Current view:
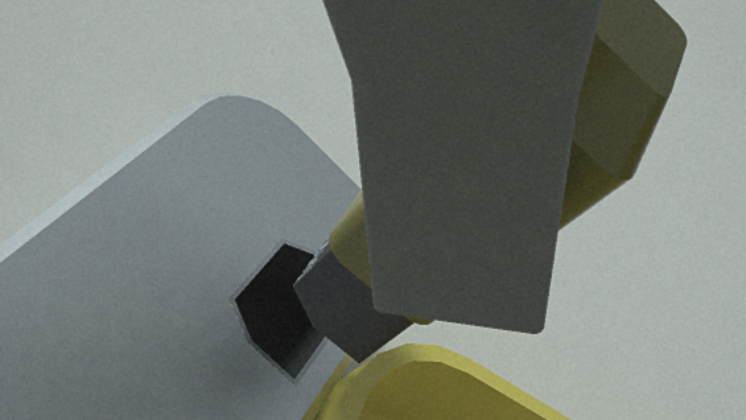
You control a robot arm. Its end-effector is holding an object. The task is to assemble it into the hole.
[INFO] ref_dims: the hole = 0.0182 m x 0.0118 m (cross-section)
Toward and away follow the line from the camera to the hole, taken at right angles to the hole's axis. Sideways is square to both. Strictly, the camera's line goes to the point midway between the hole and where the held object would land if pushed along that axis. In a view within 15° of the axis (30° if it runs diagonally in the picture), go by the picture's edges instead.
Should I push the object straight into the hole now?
No. Swing the object's rear end 2 degrees toward the bottom of the picture and 4 degrees to the far side, pivoting on its leading end. Turn it 3 degrees clockwise, as seen from its rear end. Shift the object 2.7 mm toward the top of the picture and 0.6 mm to the near side. Then slide it straight in.
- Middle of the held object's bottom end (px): (351, 284)
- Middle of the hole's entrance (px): (294, 302)
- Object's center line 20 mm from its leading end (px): (446, 201)
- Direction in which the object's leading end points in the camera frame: [-0.57, 0.45, 0.69]
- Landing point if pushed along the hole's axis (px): (309, 316)
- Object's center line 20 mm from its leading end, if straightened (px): (457, 202)
